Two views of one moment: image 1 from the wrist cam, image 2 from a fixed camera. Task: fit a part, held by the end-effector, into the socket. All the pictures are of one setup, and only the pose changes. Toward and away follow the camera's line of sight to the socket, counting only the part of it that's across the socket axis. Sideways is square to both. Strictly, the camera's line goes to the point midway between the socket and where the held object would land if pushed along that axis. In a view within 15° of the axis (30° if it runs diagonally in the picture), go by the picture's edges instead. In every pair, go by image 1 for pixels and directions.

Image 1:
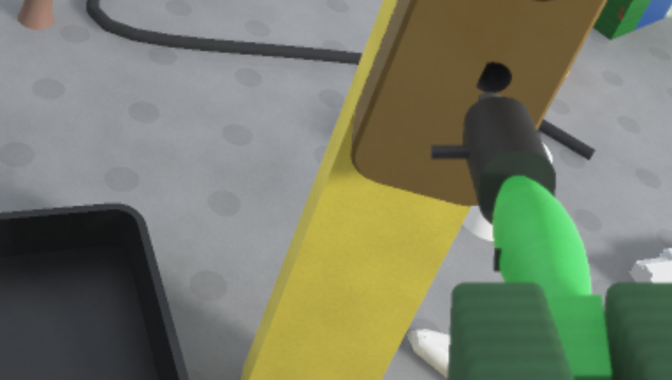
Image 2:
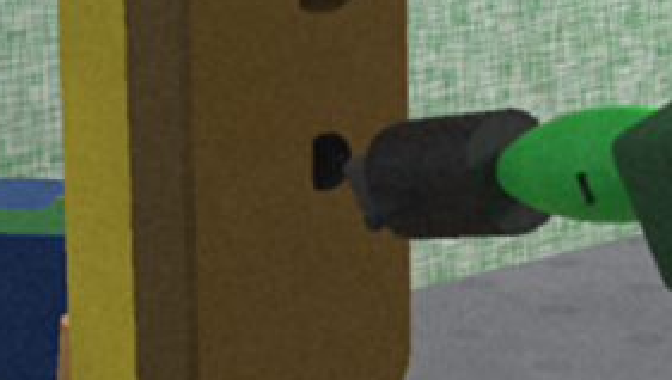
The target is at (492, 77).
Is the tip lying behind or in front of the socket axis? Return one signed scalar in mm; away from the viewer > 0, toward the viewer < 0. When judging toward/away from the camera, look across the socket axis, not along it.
0.1

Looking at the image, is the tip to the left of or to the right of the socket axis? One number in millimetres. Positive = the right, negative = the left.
-1.3

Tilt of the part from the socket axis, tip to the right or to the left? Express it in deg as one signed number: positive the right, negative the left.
-6.3

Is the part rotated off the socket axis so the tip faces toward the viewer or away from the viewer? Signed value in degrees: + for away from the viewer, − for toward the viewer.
12.2

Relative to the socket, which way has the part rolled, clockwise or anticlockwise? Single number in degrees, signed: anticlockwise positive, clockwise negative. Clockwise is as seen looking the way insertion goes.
16.8
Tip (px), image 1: (488, 108)
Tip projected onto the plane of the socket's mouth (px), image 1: (485, 79)

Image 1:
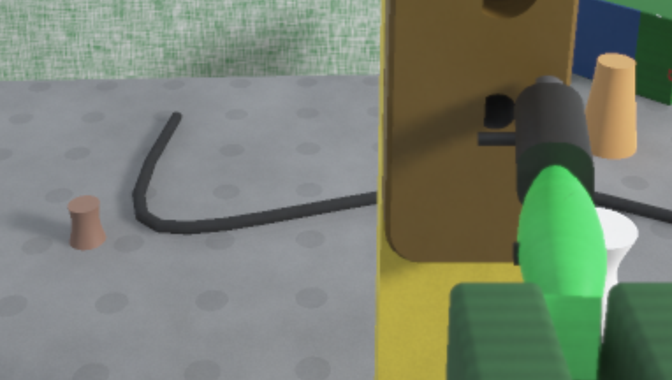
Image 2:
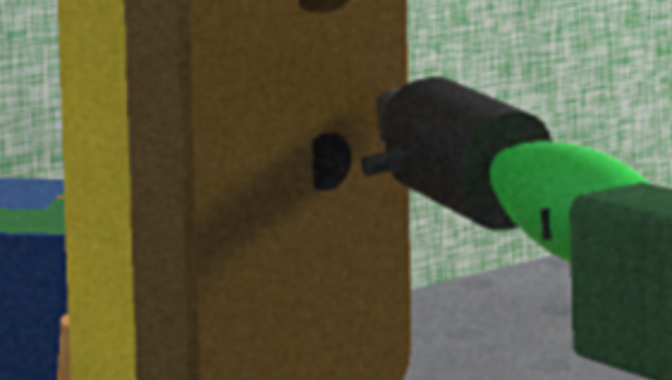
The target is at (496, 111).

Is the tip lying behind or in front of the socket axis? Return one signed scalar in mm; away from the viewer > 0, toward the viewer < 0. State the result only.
-1.1

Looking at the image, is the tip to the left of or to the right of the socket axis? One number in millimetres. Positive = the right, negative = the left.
9.3

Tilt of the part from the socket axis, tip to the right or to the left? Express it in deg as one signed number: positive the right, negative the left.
9.2

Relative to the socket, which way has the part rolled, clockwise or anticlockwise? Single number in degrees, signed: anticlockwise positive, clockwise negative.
5.1
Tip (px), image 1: (546, 91)
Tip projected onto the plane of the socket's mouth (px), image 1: (544, 87)

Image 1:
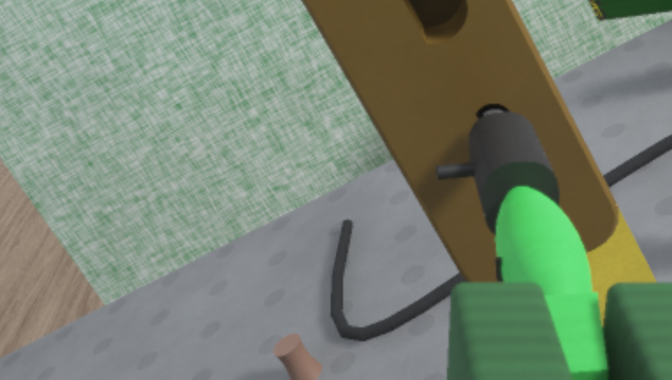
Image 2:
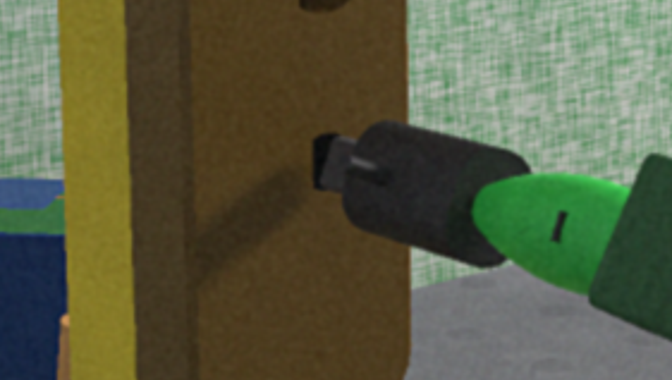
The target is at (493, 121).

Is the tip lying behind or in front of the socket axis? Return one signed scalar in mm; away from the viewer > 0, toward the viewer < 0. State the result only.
-0.1

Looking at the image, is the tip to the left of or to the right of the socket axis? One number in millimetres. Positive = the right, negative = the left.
0.0

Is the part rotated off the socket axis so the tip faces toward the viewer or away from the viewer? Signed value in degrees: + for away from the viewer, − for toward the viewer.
1.1

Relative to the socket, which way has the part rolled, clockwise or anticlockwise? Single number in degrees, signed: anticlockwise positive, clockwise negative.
-22.7
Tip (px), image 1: (494, 126)
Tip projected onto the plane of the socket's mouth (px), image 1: (492, 121)

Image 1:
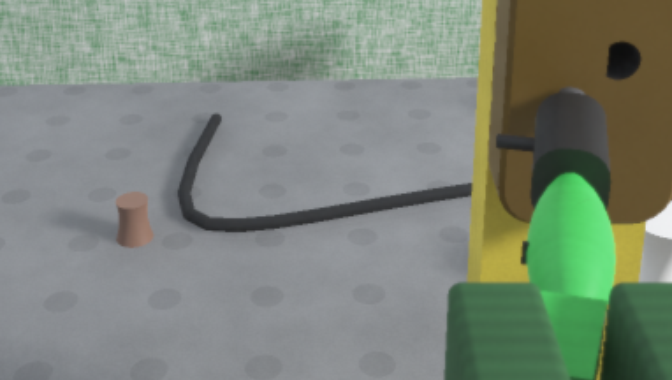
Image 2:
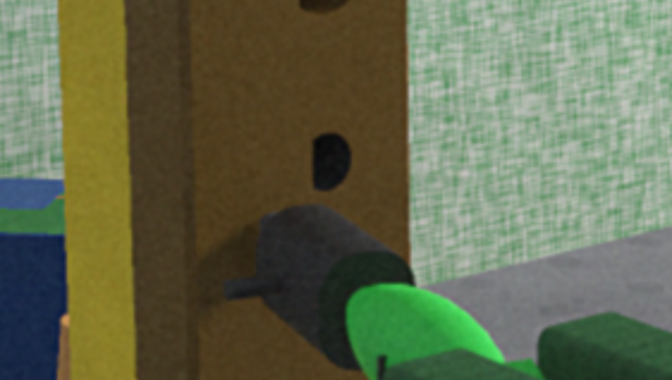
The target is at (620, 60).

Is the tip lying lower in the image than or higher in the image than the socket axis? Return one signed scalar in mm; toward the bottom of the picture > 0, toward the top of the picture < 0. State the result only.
7.7

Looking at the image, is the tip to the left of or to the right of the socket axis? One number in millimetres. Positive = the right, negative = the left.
-8.1

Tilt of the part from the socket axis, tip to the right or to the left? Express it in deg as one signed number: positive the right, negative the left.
13.1

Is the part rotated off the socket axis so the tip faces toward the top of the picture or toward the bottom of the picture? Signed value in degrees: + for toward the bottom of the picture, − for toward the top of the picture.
-1.6

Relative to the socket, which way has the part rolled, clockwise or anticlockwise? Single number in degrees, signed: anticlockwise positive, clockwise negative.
0.0
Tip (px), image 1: (569, 103)
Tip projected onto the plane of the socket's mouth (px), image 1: (569, 102)
